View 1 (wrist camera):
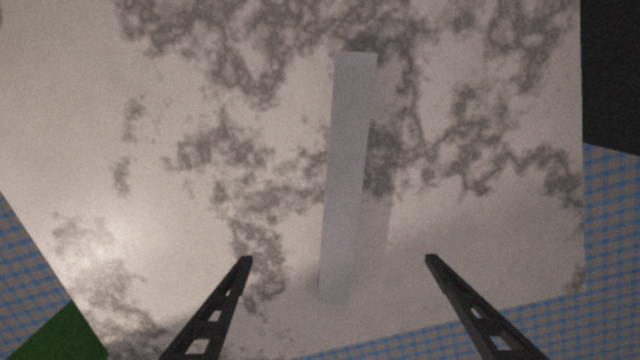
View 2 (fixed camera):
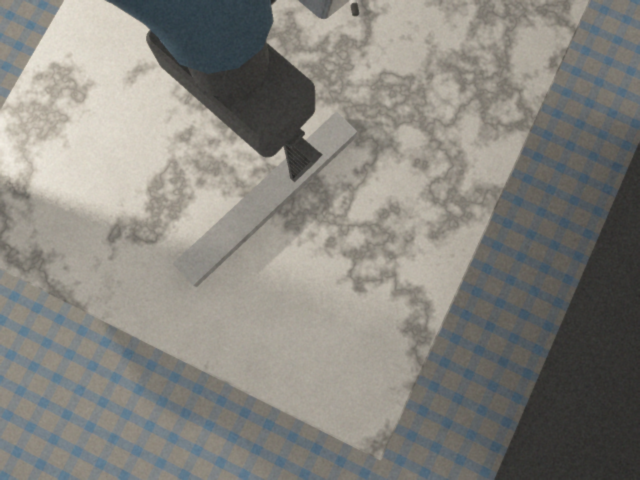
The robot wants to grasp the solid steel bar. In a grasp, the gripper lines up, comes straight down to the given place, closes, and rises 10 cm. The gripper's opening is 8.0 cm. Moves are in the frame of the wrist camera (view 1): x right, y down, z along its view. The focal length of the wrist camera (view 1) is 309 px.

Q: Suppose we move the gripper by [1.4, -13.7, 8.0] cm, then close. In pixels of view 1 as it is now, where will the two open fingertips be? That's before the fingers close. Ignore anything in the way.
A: [296, 41] and [406, 41]

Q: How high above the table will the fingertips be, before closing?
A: 1.5 cm

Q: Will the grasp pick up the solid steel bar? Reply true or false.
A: false

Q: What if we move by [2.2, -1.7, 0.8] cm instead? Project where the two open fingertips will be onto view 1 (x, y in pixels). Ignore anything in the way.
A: [302, 221] and [464, 219]

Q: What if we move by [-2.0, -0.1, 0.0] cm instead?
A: [210, 256] and [382, 255]

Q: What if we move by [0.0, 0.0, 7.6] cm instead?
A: [276, 231] and [388, 230]

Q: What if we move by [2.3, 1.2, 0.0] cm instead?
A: [301, 285] and [473, 284]
